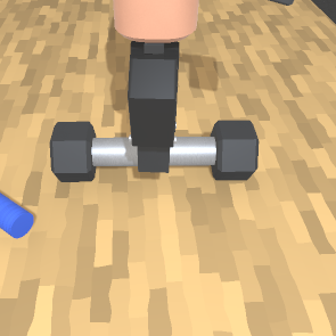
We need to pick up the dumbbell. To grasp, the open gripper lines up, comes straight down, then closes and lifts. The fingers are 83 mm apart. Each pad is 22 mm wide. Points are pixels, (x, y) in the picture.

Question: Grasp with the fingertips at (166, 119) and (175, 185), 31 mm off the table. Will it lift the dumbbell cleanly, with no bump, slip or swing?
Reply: No.
